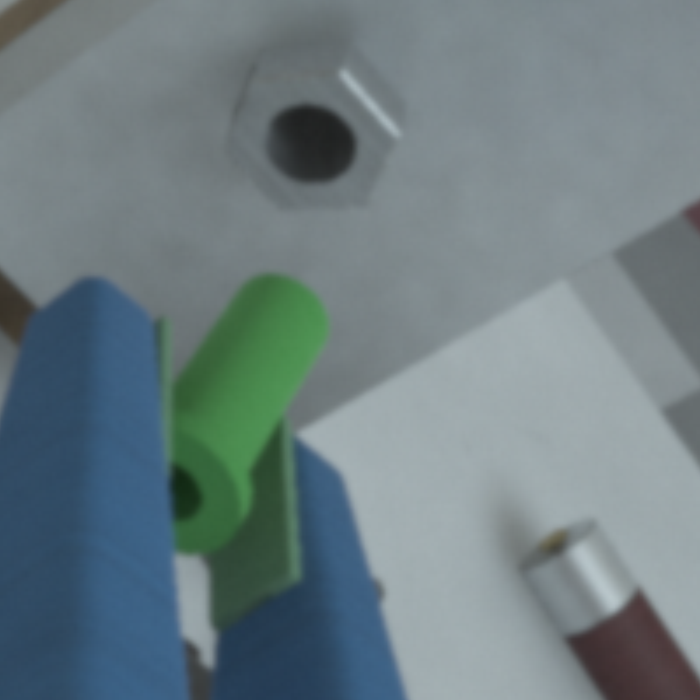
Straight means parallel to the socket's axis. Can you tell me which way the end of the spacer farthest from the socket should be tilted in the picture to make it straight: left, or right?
Right

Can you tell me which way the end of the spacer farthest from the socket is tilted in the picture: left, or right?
Left

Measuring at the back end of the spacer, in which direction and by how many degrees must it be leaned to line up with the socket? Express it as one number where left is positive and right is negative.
-12°

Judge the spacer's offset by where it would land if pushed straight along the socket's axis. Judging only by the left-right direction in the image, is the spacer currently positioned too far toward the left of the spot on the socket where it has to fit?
No

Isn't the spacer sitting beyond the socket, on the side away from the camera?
No

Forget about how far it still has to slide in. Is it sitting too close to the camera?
Yes

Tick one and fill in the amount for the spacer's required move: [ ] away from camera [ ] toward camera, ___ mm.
Away from camera, 2 mm
